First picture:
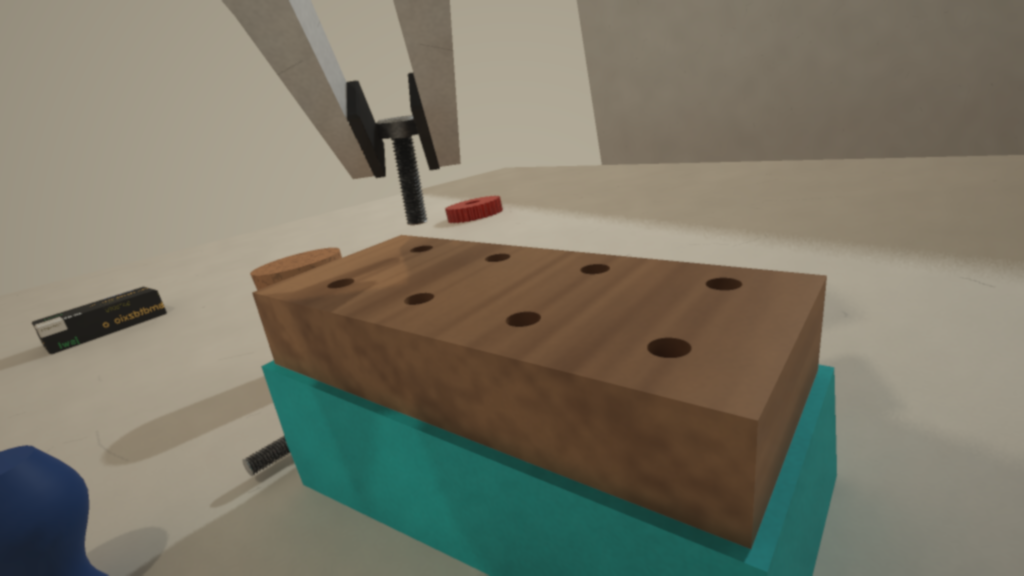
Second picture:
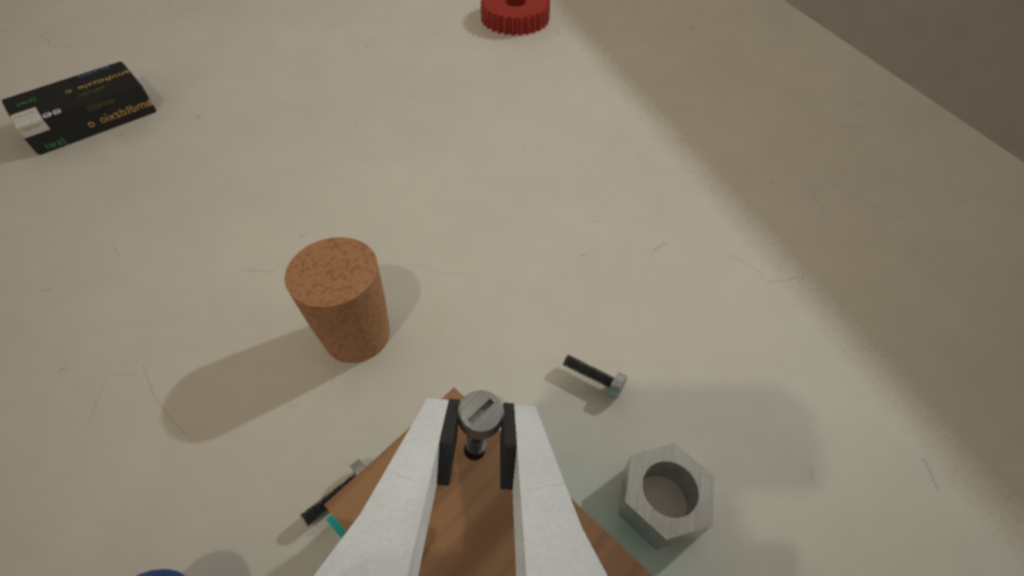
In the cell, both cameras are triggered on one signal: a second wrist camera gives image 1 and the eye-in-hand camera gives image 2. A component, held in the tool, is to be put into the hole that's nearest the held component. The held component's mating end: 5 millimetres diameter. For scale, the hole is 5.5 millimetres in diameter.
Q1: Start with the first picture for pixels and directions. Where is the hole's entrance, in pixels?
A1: (421, 248)
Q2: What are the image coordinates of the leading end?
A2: (417, 222)
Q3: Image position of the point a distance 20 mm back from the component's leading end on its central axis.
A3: (400, 132)
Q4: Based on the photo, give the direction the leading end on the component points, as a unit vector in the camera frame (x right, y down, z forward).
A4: [0.11, 0.92, 0.37]
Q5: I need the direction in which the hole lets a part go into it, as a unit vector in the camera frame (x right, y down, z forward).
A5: [0.12, 0.93, 0.36]
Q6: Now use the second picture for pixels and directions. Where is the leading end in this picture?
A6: (476, 444)
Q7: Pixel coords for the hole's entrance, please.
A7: (474, 449)
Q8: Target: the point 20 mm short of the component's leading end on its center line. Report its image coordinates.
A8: (480, 416)
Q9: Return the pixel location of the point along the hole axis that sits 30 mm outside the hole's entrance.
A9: (478, 404)
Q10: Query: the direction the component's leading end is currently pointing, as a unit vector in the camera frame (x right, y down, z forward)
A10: [-0.10, 0.54, 0.83]
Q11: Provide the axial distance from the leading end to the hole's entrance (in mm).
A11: 6.5 mm
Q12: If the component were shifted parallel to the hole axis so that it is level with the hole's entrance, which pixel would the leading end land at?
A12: (475, 452)
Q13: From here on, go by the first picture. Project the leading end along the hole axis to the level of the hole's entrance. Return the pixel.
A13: (422, 249)
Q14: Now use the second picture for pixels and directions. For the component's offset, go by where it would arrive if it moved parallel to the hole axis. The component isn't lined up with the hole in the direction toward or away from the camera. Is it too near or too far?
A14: Too near
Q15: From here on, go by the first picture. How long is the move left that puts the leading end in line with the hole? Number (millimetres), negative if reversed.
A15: 0.3
